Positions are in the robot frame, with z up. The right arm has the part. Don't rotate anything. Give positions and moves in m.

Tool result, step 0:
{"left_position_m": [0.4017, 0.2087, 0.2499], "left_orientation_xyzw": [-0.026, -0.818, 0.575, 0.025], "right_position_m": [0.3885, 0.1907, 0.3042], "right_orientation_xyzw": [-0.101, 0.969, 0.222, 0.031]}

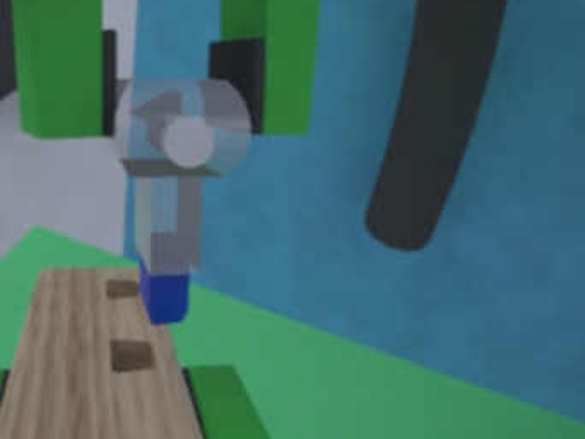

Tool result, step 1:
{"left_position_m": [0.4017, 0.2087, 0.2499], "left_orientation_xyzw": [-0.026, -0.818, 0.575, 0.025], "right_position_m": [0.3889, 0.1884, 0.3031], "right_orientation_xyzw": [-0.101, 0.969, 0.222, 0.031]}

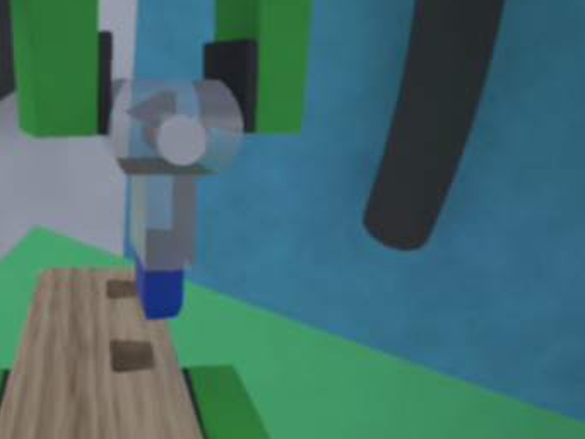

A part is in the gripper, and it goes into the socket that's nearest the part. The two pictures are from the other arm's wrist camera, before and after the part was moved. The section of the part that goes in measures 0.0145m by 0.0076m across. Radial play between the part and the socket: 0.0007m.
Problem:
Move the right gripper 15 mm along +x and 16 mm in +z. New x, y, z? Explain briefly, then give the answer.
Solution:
Now at [0.3889, 0.1884, 0.3031]
Move by [0.0150, 0.0000, 0.0160]
x: 0.3889 + 0.0150 = 0.4039
y: 0.1884 + 0.0000 = 0.1884
z: 0.3031 + 0.0160 = 0.3191
Final answer: [0.4039, 0.1884, 0.3191]
